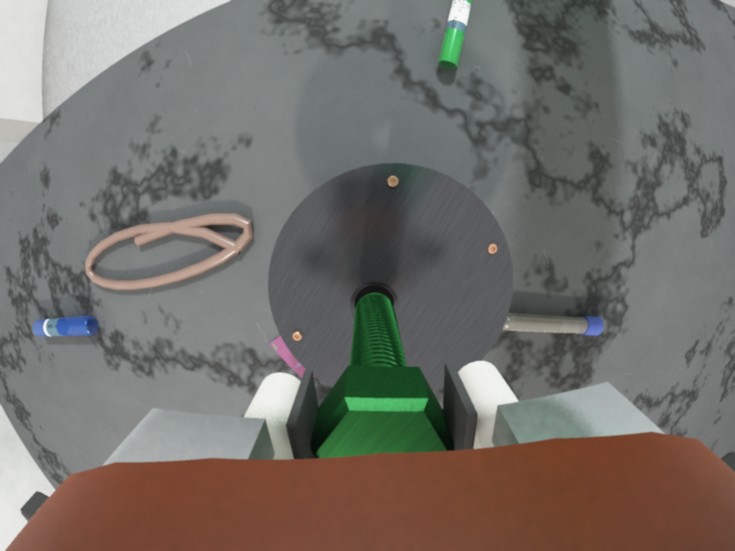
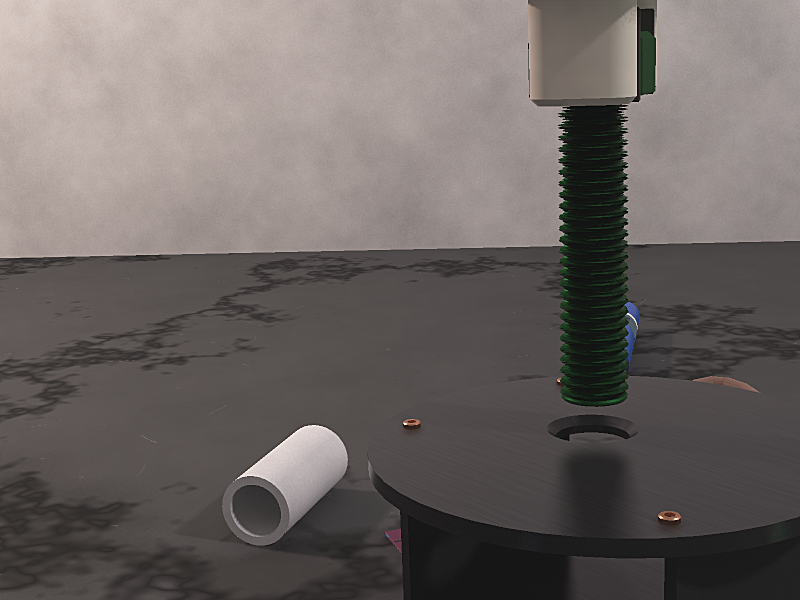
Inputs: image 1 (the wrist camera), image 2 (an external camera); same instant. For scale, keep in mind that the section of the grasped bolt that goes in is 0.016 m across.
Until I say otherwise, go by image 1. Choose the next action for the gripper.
It's lined up and straight, so guide it straight in.

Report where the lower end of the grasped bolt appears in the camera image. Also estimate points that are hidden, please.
[374, 310]

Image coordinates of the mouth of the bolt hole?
[374, 305]

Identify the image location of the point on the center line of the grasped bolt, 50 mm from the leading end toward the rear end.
[378, 371]

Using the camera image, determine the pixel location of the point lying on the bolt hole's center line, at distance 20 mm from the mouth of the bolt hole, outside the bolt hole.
[375, 322]

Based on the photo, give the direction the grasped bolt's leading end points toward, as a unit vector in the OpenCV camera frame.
[0.00, -0.22, 0.98]

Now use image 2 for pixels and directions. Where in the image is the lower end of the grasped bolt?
[594, 397]

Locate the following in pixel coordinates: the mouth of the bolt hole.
[592, 428]

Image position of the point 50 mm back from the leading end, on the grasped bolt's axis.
[593, 183]

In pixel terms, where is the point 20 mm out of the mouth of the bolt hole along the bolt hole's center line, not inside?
[592, 345]

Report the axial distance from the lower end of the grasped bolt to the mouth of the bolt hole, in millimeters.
8 mm

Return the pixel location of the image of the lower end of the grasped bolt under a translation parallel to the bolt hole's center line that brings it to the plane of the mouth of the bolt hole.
[594, 428]

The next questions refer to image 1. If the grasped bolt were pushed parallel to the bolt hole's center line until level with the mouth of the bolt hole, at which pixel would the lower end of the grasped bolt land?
[374, 304]
